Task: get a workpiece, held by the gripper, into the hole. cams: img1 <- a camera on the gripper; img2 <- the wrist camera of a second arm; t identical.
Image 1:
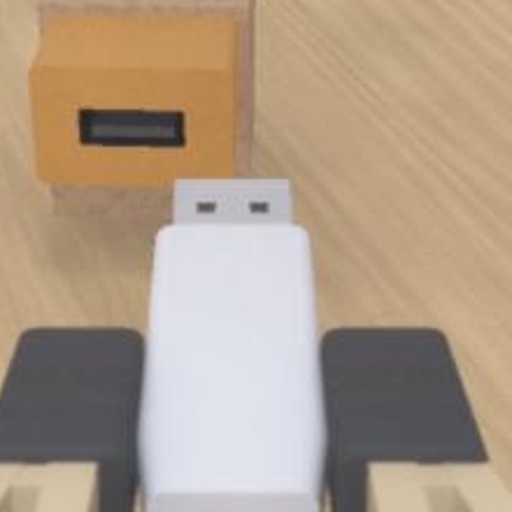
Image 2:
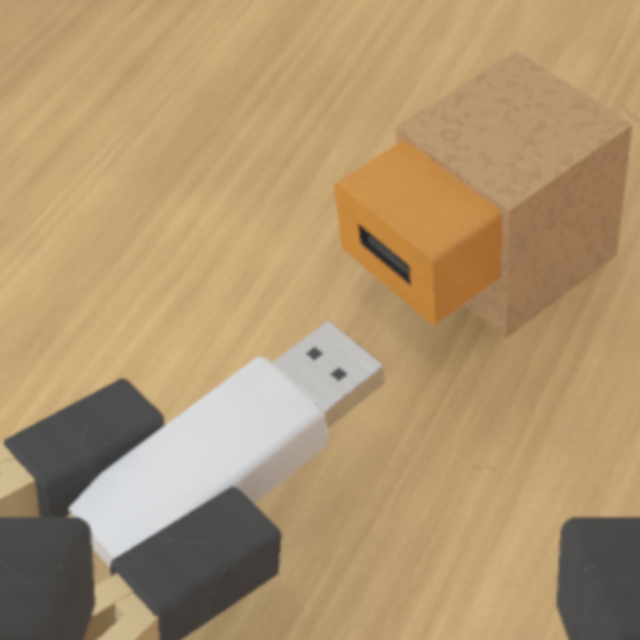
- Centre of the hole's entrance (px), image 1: (131, 128)
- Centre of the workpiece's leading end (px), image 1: (232, 196)
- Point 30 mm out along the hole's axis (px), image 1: (95, 282)
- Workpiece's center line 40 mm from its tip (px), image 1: (232, 472)
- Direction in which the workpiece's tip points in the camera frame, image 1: [0.00, -0.46, 0.89]
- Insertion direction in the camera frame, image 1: [0.05, -0.46, 0.88]
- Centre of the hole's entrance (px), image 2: (384, 254)
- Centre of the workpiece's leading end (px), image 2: (357, 350)
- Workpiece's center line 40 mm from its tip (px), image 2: (137, 520)
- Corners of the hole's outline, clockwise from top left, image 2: (357, 222), (409, 265), (411, 286), (360, 243)
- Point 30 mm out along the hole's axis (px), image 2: (230, 358)
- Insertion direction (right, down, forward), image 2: [0.78, -0.52, 0.35]
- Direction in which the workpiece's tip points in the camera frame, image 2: [0.74, -0.55, 0.38]
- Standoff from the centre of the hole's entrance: 15.8 mm
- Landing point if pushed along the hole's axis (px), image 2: (437, 293)
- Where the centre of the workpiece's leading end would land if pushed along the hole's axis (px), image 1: (239, 122)

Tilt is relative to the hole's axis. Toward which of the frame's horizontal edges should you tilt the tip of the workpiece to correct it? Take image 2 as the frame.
Toward the bottom edge

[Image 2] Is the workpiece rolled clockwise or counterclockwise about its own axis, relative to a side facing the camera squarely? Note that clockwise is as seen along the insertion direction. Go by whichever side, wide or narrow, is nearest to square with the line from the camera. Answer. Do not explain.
Counterclockwise

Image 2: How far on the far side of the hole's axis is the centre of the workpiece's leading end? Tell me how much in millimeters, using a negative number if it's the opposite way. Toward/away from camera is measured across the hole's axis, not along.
-7.9

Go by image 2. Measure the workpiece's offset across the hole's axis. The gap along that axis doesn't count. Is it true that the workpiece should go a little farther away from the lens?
Yes

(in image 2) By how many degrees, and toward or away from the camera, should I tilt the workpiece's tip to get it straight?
2 degrees, toward the camera.

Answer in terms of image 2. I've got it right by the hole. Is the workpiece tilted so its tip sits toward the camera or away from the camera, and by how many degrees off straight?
Tip away from the camera, 2°

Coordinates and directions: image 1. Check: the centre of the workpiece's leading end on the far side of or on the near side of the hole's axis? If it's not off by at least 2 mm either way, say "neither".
Near side

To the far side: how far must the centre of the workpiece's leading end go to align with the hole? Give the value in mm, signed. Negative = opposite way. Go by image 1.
+3.0

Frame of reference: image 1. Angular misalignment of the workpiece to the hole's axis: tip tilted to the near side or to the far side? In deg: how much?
Far side, 1°

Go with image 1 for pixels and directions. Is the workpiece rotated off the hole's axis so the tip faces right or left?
Left

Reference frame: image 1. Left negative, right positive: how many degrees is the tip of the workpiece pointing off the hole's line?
-3°
